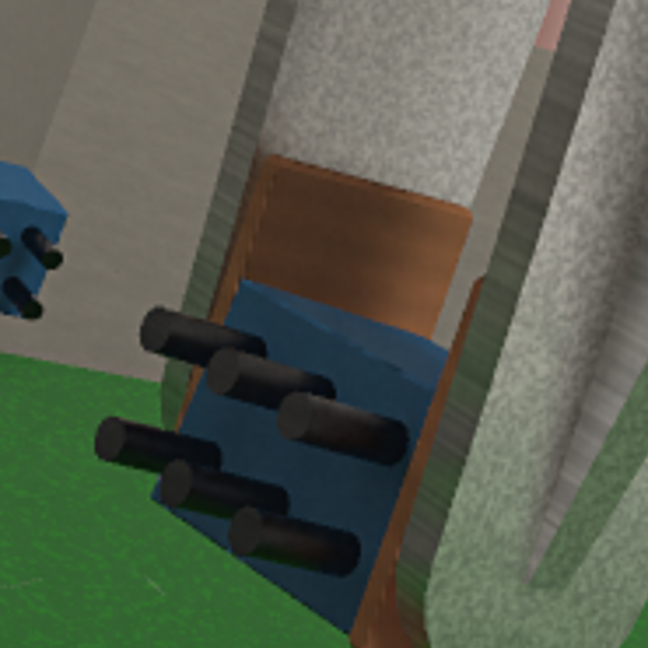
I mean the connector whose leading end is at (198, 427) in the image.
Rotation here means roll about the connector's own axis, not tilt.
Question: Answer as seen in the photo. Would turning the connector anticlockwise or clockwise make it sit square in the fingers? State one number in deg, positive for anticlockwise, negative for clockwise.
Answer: 0
